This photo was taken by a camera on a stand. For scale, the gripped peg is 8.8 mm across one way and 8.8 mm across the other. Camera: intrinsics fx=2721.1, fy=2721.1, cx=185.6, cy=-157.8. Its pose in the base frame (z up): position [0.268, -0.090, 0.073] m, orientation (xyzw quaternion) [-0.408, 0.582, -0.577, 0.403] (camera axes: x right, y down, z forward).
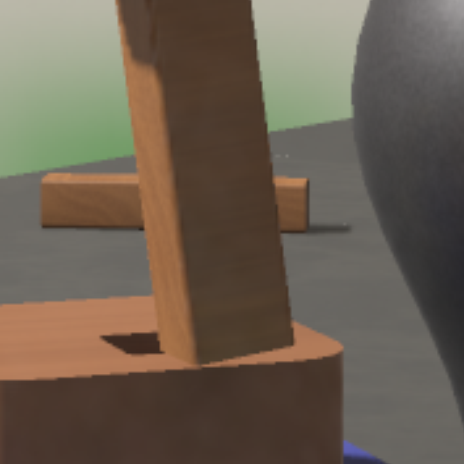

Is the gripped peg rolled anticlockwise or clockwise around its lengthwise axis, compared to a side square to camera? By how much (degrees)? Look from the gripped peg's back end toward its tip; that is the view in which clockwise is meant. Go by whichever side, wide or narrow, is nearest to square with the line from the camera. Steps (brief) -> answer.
Across its tip, its midline runs from [175, 357] to [277, 336]
Square to the camera, that would run from [172, 354] to [281, 339]
So it's rolled about 19° anticlockwise
=> 19 degrees anticlockwise
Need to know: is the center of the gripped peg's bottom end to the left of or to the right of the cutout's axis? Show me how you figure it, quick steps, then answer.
Tip at [227, 347], cutout at [163, 342]
Gap along the axis ≈ 2.3 mm
Pushed straight in, it lands at [227, 375]
Its miss has a component of 63.6 px to the right
Scale that way ≈ 12.15 px/mm
Offset = 63.6 / 12.15 = 5.2 mm
=> Right
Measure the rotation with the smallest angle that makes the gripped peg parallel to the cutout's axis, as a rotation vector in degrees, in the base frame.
[7, -1, 0]
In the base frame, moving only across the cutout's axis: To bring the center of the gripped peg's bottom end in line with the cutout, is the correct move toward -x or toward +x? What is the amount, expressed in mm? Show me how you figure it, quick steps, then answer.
Move to the right ≈ -5.2 mm, along [-0.35, -0.94, 0.00]
Move further from the camera ≈ 13.8 mm, along [0.94, -0.35, 0.00]
x: -5.2 × -0.35 + 13.8 × 0.94 = 14.8 mm
=> 14.8 mm +x
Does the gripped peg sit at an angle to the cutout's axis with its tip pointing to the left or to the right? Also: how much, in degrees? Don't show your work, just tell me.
7 degrees right
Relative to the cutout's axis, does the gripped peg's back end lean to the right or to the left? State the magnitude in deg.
7 degrees left
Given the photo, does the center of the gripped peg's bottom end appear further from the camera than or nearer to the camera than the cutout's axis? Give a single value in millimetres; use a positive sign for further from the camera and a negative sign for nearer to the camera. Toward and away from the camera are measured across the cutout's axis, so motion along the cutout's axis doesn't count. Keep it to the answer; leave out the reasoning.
-13.8
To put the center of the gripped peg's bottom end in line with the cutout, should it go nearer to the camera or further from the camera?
Further
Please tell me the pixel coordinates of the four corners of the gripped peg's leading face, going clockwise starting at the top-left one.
[157, 348], [257, 328], [298, 345], [194, 366]
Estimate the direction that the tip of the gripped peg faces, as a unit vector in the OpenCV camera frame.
[0.13, 0.99, 0.03]
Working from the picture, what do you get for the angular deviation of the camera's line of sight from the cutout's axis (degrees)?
79
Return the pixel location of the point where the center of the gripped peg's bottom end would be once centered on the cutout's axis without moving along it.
[163, 315]
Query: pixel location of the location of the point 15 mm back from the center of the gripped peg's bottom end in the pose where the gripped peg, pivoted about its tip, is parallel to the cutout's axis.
[227, 159]
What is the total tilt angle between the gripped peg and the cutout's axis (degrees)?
7
